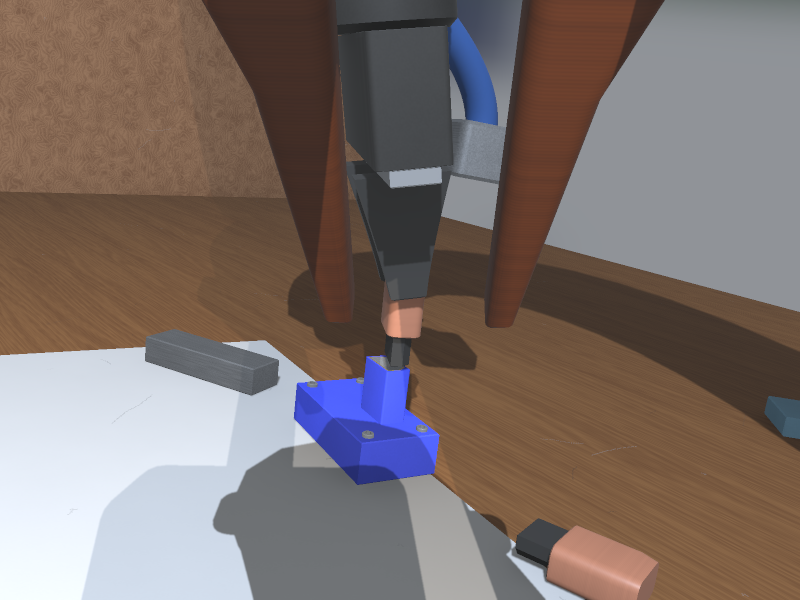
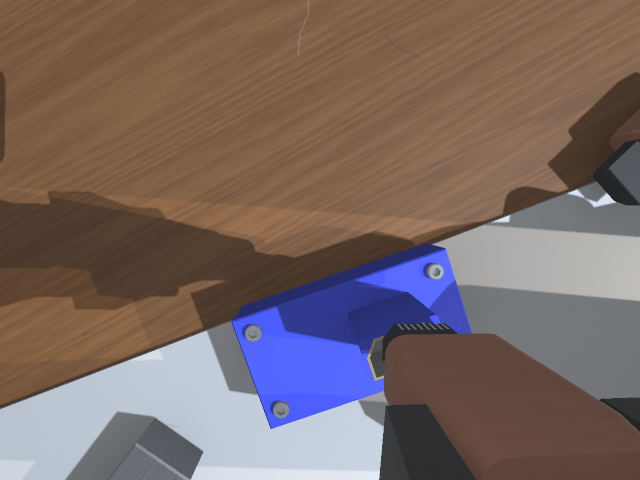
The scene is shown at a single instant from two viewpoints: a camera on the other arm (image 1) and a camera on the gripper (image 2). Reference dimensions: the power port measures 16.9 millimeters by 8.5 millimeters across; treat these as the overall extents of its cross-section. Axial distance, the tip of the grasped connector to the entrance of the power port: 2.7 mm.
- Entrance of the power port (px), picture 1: [387, 363]
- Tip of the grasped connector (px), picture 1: [396, 359]
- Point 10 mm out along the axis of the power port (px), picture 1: [390, 341]
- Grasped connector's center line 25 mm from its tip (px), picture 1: [402, 303]
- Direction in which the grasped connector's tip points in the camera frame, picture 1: [-0.10, 0.95, 0.29]
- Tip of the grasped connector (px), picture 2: [418, 340]
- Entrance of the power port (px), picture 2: [404, 349]
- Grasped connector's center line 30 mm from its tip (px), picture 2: [495, 425]
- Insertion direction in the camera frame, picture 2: [-0.02, -0.07, 1.00]
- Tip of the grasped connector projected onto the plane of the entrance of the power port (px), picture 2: [414, 336]
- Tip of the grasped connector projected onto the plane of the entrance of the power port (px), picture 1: [396, 365]
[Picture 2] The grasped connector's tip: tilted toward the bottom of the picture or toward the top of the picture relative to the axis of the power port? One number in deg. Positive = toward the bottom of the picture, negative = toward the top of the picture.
-1
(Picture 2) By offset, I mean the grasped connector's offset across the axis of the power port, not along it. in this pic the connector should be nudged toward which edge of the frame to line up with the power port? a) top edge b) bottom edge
b
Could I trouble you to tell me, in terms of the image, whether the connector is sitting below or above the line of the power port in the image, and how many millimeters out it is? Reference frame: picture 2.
Above, 3 mm
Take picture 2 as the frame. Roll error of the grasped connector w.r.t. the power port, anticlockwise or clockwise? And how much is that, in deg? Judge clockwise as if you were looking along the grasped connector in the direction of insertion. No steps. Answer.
Clockwise, 19°
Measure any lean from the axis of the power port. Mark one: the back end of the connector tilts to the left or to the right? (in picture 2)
right
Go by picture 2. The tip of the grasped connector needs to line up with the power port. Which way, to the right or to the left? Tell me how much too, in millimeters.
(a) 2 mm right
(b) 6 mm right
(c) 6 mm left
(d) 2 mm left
d
